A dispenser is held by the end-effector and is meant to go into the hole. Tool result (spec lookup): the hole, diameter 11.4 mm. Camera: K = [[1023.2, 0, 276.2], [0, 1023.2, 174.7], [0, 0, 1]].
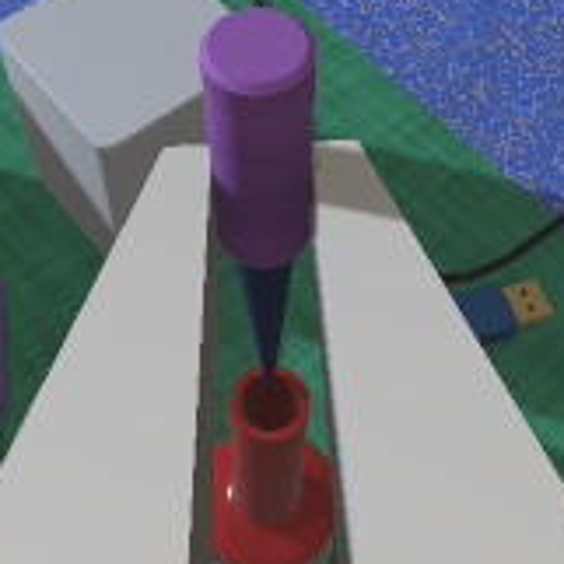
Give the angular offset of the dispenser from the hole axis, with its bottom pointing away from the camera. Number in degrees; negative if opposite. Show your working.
Bottom at (268, 376)
50 mm back along its center line: (264, 235)
If it were straight, that would be at (272, 235)
The difference has a component of 0.5 px nearer to the camera
At about 5.81 px/mm, that's 0.5 / 5.81 = 0.1 mm
Its back end leans asin(0.1 / 50) = 0° that way
Answer: 0

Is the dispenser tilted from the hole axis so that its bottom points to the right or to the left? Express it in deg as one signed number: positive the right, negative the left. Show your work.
Bottom at (268, 376)
50 mm back along its center line: (264, 235)
If it were straight, that would be at (272, 235)
The difference has a component of 8.1 px to the left
At about 6.81 px/mm, that's 8.1 / 6.81 = 1.2 mm
Its back end leans asin(1.2 / 50) = 1° that way, so its bottom points to the right
Answer: 1

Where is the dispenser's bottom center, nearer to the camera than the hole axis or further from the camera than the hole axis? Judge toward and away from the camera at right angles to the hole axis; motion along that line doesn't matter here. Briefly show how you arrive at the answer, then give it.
Bottom at (268, 376), hole at (269, 401)
Gap along the axis ≈ 1.4 mm
Pushed straight in, it lands at (268, 379)
Its miss has a component of 22.4 px further from the camera
Scale that way ≈ 5.03 px/mm
Offset = 22.4 / 5.03 = 4.5 mm
Answer: further
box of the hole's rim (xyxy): [238, 373, 300, 431]
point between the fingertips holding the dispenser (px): (262, 180)
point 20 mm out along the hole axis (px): (270, 355)
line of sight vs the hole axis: 22°
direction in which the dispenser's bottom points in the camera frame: [0.01, 0.57, 0.82]
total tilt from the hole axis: 1°
